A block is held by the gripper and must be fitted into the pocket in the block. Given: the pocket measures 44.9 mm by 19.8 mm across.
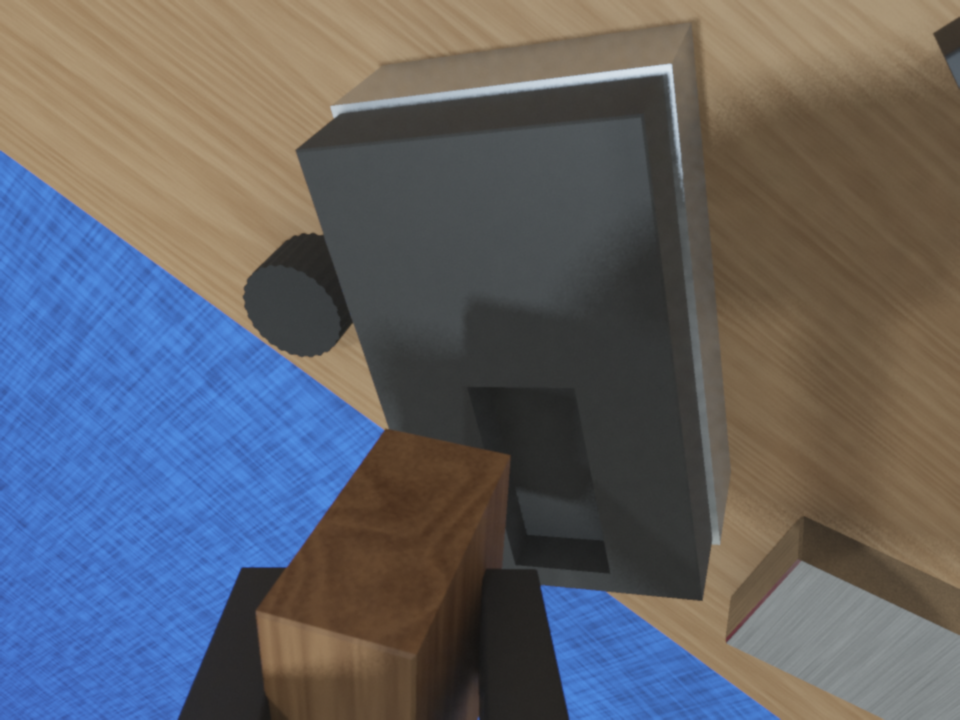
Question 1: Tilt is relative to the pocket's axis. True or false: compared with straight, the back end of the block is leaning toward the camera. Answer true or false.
true
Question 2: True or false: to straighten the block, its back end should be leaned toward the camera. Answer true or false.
false
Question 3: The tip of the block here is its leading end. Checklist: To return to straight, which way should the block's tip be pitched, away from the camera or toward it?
The tip should be pitched 6.6° toward the camera.
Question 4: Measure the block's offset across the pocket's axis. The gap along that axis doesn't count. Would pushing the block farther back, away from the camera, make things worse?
No
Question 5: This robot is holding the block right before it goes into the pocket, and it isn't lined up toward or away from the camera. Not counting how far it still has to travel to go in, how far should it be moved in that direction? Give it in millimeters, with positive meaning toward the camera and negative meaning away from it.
-11.9 mm
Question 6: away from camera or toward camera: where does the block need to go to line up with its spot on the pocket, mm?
away from camera, 11.9 mm
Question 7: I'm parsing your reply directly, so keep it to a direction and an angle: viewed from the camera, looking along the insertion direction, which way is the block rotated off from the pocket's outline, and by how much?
clockwise 13.5°
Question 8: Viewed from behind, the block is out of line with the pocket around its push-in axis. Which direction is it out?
Clockwise
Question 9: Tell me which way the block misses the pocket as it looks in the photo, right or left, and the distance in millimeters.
Left, 10.3 millimeters
